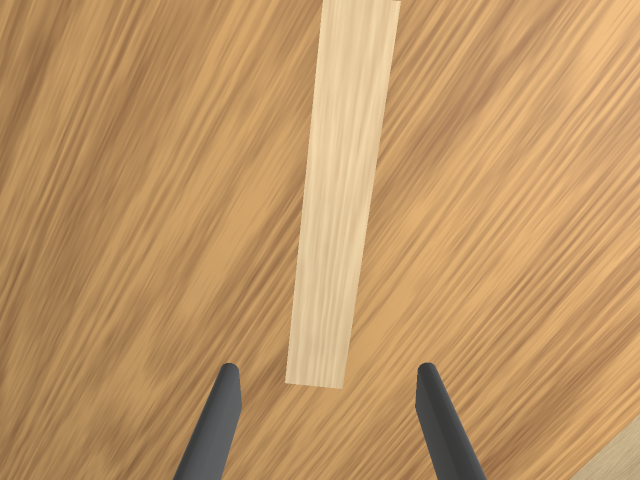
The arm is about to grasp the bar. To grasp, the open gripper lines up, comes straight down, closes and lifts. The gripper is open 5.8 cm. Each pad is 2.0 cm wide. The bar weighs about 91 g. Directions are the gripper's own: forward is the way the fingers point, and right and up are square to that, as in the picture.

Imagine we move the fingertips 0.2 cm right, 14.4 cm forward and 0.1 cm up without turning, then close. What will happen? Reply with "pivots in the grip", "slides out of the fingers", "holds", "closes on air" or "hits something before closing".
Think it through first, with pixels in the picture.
Open fingertips: (287, 249) and (371, 249)
Their height above the table: 0.4 cm
Way in: clear.
The fingers overlap it by 1.0 cm from their tips.
Width at the pads: 4.4 cm
Once gripped, the pads press on it about 5° from head-on.
Weight: about 91 g
Center of mass: (334, 217), 2.3 cm horizontally from the middle of where it's gripped
The pads can hold that.
Answer: holds

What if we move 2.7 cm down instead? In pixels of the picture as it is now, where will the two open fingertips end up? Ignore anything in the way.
(246, 450) and (411, 450)

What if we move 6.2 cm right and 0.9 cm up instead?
(428, 362) and (609, 361)

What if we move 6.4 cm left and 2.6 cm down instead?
(67, 449) and (229, 449)

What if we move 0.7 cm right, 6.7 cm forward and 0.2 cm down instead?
(284, 303) and (400, 302)

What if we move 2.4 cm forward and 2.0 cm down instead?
(257, 389) and (399, 389)

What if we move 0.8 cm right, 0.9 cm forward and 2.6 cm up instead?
(266, 304) and (439, 303)
